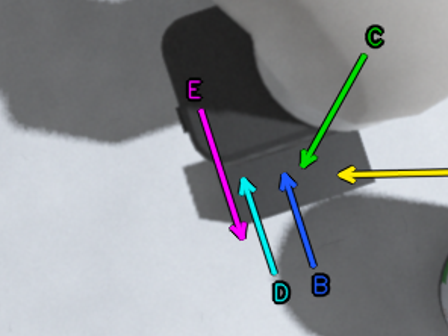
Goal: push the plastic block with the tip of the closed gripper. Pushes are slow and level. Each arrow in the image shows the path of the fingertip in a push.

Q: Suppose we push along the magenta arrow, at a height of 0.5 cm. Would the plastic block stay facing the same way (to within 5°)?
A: No.
